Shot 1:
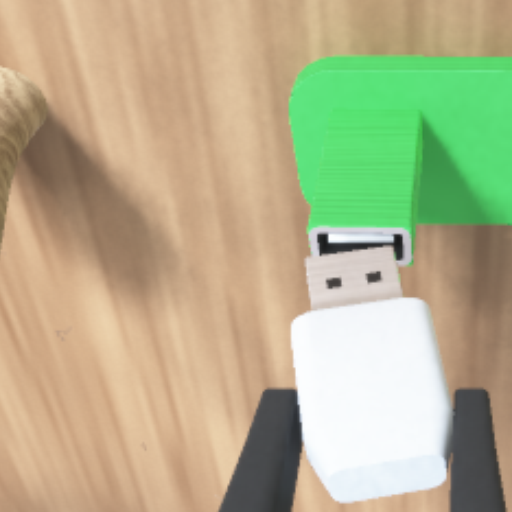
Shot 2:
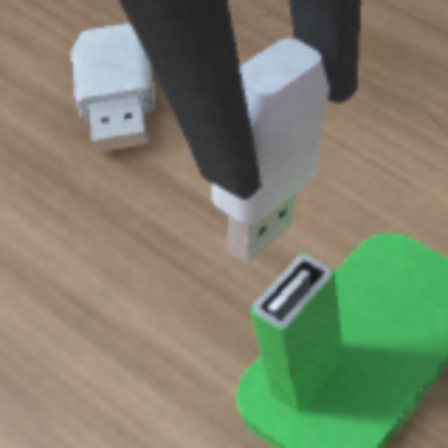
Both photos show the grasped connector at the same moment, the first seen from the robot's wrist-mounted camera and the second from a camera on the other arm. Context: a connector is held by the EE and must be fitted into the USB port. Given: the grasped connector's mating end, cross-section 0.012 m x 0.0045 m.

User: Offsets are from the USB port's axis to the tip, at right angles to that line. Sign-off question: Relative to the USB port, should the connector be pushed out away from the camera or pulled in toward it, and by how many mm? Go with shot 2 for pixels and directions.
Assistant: In toward the camera, 4 mm
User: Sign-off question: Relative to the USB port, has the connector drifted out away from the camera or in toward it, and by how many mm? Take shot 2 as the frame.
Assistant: Out away from the camera, 4 mm
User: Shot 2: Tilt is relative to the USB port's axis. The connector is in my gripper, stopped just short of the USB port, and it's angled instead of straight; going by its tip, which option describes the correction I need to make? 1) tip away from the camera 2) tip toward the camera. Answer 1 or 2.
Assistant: 1
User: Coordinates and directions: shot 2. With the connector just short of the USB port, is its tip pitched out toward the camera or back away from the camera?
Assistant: Out toward the camera
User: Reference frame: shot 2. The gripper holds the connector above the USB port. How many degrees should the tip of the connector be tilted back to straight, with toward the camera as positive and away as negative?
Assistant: -5°
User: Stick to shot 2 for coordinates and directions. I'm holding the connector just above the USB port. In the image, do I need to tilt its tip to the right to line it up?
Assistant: Yes
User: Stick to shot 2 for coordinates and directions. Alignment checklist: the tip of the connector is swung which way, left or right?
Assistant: left
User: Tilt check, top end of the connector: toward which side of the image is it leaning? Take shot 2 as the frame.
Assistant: Right
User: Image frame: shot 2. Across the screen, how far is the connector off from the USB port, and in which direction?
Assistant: 4 mm to the left
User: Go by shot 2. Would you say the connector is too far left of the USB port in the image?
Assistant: Yes
